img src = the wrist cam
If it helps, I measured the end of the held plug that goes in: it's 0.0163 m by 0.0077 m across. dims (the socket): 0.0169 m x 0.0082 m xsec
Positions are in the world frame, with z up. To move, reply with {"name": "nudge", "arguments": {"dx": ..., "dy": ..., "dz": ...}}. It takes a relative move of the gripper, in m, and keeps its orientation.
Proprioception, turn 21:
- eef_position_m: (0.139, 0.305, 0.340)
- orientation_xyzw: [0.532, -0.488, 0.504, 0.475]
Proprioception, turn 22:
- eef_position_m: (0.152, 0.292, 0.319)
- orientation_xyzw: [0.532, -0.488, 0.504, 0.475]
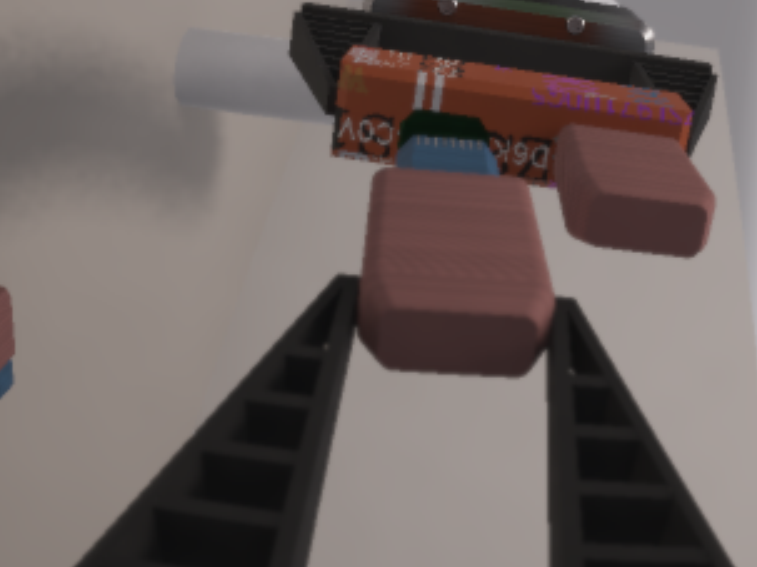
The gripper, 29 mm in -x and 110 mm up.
{"name": "nudge", "arguments": {"dx": -0.029, "dy": 0.000, "dz": 0.110}}
